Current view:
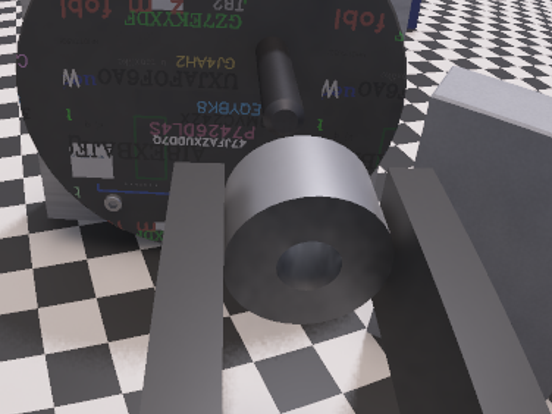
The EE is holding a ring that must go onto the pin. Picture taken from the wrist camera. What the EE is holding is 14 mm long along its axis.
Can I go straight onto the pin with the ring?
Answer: Yes. It's lined up and straight, so slide it straight on.
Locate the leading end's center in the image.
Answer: (298,199)
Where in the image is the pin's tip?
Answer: (284,121)
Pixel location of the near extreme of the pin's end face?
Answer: (282,109)
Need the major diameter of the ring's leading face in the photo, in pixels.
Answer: 149 px
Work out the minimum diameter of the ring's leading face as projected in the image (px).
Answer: 119 px
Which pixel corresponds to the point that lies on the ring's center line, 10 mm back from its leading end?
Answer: (305,246)
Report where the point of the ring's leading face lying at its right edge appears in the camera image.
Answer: (371,186)
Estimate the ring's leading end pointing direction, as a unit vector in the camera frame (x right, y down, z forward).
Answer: [-0.02, -0.53, 0.85]
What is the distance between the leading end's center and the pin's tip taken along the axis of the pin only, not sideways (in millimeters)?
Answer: 23.2 mm
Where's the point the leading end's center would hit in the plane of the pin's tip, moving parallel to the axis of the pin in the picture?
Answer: (284,122)
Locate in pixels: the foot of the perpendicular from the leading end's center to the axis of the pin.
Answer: (298,198)
